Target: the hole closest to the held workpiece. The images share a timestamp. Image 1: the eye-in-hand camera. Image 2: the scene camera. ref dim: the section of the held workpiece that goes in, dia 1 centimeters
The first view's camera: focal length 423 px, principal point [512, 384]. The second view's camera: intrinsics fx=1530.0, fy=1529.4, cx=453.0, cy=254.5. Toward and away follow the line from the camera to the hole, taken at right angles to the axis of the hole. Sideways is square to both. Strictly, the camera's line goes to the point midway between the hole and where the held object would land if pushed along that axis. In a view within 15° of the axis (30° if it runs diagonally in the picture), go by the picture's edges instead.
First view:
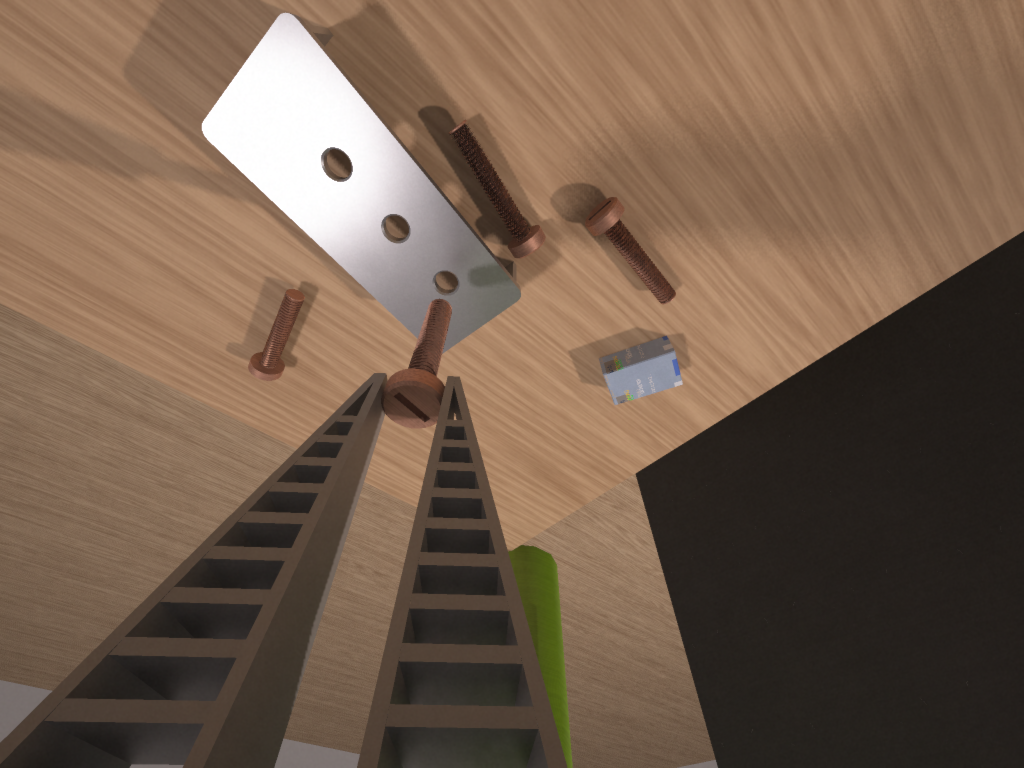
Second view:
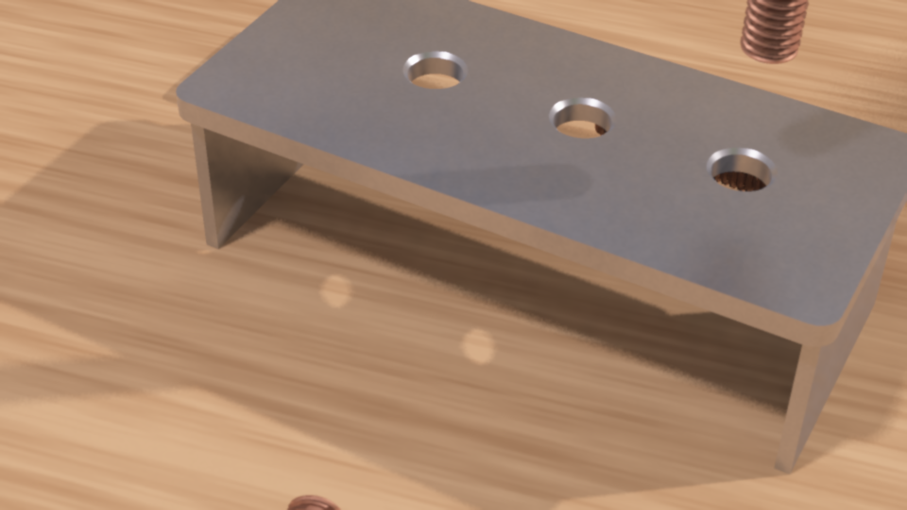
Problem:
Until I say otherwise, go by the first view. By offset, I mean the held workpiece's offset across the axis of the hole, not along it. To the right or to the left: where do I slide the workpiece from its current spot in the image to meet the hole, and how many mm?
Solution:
To the left, 1.1 mm
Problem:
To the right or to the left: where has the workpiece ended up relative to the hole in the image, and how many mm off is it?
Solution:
To the right, 1.1 mm
